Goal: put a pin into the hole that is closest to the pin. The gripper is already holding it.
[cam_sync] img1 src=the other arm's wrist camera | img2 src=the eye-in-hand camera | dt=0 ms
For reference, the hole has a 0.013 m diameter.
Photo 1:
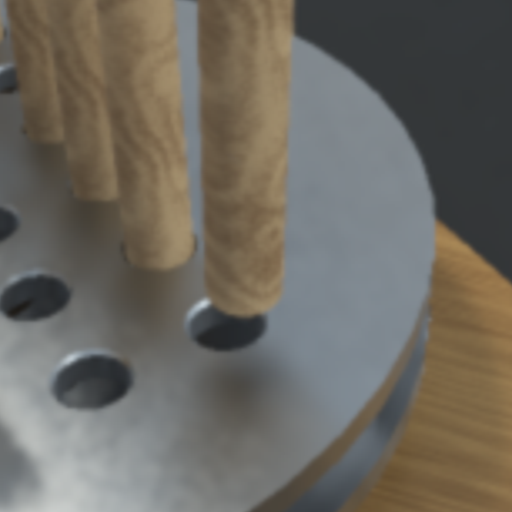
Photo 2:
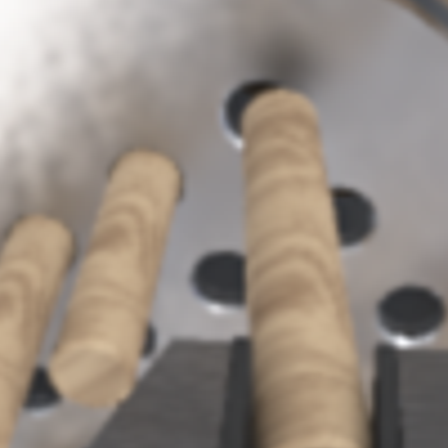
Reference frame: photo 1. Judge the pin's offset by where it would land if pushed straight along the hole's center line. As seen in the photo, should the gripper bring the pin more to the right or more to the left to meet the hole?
It should bring it more to the left.

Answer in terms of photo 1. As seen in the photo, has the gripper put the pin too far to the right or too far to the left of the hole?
It has put it too far to the right.

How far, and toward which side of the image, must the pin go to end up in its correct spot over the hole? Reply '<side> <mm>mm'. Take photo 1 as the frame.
left 3.2mm

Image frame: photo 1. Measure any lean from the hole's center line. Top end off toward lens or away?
toward

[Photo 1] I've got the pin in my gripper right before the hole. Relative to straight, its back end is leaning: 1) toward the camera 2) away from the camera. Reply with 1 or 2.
1

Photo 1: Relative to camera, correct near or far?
Far

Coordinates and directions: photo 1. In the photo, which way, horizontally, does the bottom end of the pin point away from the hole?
Left

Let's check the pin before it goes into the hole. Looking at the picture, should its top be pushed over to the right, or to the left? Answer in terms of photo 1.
Left
